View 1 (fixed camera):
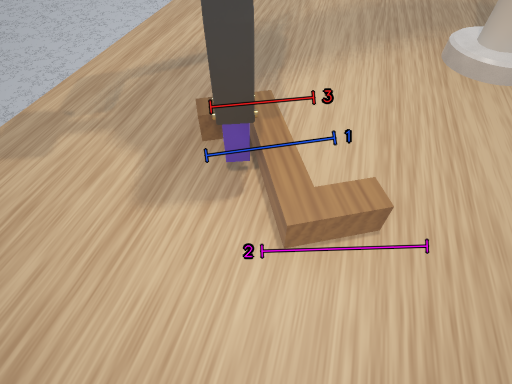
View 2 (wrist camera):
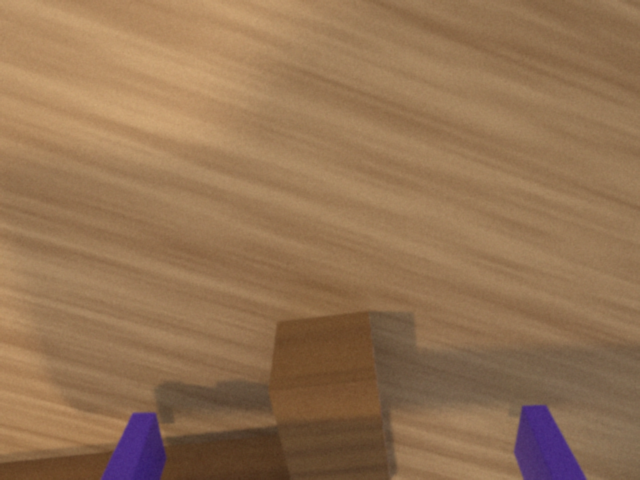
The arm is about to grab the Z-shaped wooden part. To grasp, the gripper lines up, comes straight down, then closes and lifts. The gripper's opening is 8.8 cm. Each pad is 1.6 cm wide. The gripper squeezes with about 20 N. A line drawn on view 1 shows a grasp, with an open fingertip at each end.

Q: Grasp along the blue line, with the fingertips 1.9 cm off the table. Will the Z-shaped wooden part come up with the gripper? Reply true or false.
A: true

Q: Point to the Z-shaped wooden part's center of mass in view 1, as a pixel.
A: [276, 156]
